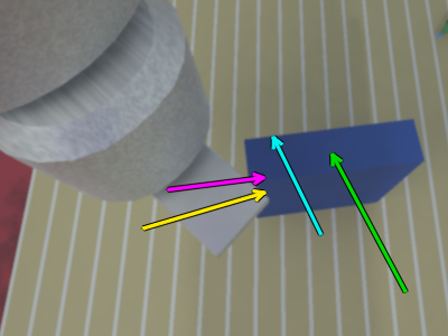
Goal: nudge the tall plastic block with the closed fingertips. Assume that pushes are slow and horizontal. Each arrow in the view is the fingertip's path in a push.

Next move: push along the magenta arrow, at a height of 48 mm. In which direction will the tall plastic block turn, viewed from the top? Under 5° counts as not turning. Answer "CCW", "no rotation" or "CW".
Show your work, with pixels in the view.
The push goes from (168, 189) to (263, 177).
In the view, it goes mostly right.
The center of mass is at (322, 176). Projected to the push's height, it's at (325, 169).
The push's line passes through the center of mass.
Pushing right, through the center of mass, slides it with almost no turn.
Answer: no rotation
